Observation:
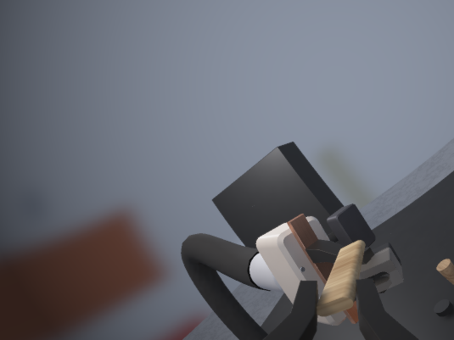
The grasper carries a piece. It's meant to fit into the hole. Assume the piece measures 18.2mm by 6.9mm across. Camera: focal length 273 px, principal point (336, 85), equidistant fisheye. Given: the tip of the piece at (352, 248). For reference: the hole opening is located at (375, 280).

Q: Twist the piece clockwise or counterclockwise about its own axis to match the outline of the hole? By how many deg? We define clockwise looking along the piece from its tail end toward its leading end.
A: Clockwise, 2.6°
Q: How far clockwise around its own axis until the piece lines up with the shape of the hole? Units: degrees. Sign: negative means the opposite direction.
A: +2.6
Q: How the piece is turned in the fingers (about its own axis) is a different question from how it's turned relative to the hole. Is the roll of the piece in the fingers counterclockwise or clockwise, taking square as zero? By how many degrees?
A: Counterclockwise, 30.0°
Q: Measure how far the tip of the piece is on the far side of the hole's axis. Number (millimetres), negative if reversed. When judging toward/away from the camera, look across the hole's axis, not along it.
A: -27.8
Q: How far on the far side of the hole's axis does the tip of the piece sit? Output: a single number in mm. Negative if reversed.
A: -27.8
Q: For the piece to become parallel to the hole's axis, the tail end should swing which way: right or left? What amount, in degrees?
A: Right, 0.6°
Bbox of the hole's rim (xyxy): [362, 271, 389, 288]
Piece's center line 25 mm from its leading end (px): (347, 265)
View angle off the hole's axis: 30.2°
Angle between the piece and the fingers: 14.4°
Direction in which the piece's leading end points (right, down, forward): [0.17, 0.17, 0.97]
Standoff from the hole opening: 8.8 mm
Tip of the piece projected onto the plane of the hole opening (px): (353, 243)
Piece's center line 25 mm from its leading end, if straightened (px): (347, 265)
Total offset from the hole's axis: 33.5 mm
